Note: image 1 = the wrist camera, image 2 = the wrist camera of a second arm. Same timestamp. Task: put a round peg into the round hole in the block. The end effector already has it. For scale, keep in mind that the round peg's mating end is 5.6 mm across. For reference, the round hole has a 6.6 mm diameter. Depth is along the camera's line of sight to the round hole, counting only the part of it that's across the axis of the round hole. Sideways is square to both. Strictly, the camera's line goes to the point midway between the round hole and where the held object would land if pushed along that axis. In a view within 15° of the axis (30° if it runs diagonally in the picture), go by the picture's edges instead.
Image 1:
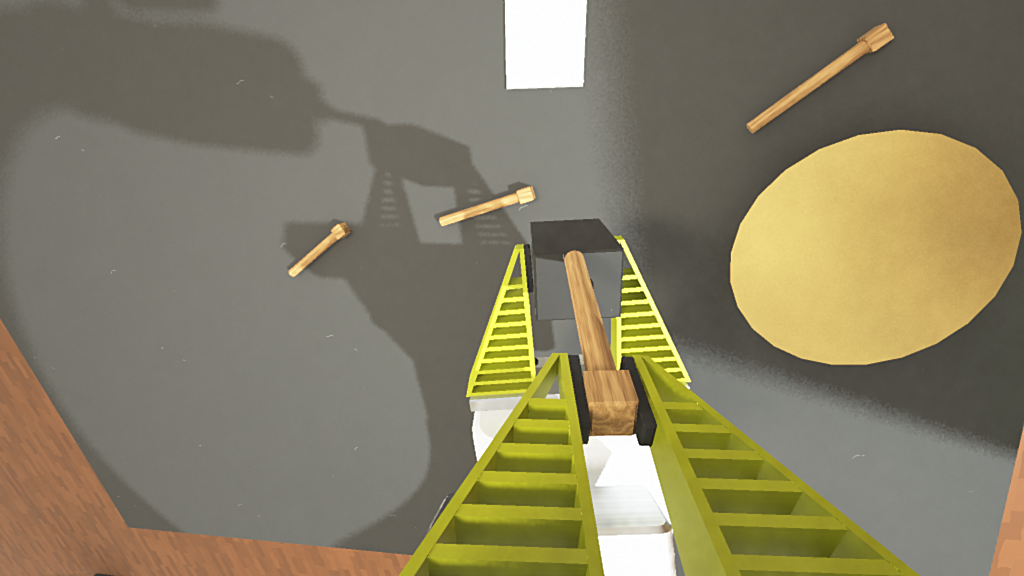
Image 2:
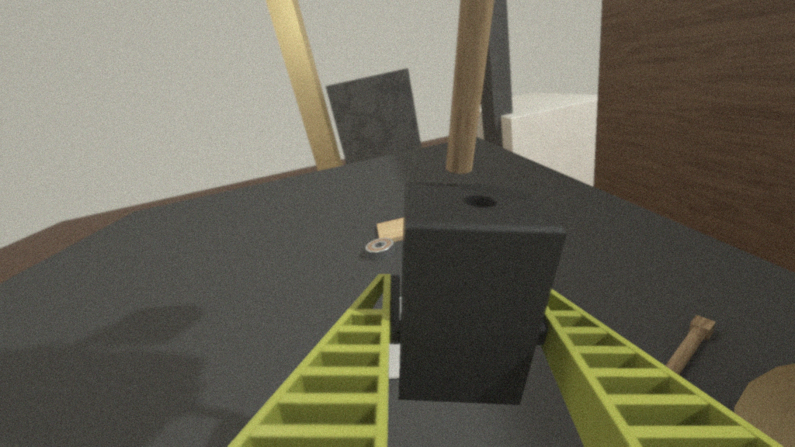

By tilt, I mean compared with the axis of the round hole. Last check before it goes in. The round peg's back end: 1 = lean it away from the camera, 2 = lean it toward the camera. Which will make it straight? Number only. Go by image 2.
1
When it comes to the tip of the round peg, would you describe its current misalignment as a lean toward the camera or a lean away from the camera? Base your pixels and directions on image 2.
Away
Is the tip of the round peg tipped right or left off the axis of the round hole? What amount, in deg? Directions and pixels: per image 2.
Left, 0.6°
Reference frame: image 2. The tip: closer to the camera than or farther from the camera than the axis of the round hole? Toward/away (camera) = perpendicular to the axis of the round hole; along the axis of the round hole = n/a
Farther
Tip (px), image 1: [574, 259]
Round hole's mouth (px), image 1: [582, 286]
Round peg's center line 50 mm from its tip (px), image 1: [601, 373]
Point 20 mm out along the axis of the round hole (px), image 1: [593, 313]
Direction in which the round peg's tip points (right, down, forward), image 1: [0.03, -0.48, 0.88]
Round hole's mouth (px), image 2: [479, 201]
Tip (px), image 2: [458, 168]
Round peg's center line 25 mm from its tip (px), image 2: [473, 37]
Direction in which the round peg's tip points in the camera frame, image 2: [0.00, 0.84, 0.55]
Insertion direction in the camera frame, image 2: [-0.02, 0.90, 0.43]
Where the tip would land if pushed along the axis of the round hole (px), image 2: [457, 184]
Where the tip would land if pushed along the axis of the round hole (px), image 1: [572, 255]
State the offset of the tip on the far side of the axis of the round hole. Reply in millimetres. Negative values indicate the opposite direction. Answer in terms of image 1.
-10
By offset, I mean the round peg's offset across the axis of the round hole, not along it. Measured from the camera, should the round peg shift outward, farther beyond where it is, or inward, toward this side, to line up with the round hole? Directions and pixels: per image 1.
Outward
